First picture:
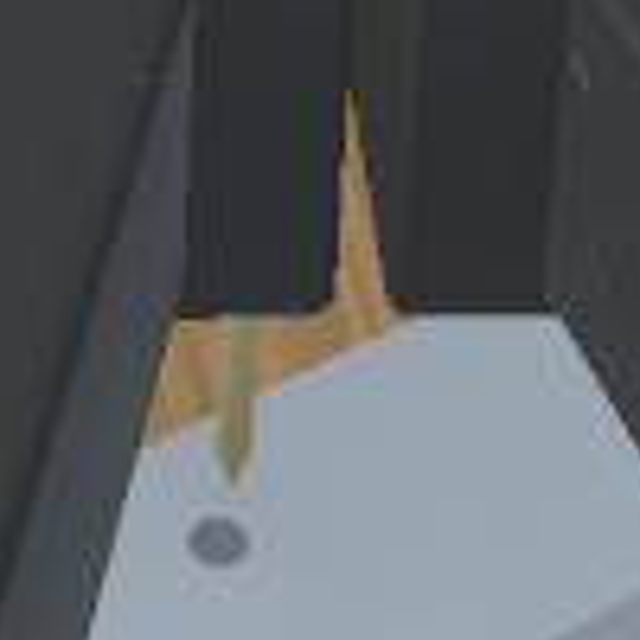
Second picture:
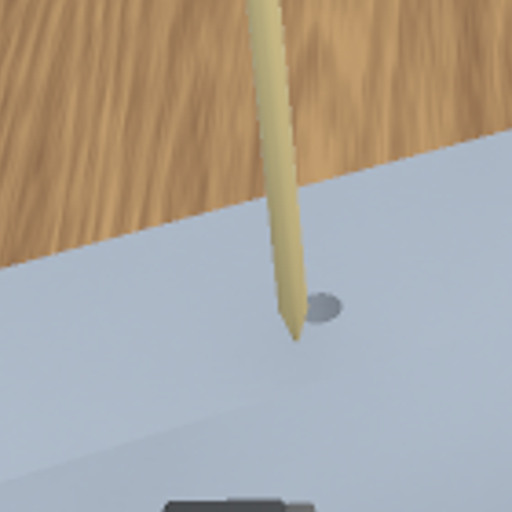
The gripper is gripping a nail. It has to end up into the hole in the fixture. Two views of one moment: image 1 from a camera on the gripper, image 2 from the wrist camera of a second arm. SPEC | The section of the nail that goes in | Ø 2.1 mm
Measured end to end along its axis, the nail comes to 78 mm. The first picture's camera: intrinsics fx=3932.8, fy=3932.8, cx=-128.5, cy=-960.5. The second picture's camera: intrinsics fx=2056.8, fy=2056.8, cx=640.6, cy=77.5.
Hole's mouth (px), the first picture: (219,541)
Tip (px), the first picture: (231,483)
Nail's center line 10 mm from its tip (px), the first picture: (238,369)
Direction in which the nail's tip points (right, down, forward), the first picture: [0.01, 0.84, 0.54]
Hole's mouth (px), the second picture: (318,308)
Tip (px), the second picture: (296,341)
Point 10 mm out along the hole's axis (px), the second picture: (309,198)
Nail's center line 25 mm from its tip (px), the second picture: (267,47)
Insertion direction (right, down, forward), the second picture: [-0.02, 0.83, 0.56]
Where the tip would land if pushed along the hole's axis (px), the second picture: (296,343)
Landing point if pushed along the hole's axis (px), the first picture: (230,484)

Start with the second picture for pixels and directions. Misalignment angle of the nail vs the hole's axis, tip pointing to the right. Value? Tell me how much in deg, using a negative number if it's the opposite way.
0

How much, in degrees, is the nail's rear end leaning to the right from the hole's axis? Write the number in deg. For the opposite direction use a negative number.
0

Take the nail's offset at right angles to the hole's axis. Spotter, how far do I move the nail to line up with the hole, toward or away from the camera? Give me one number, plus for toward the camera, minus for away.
-3.5 mm
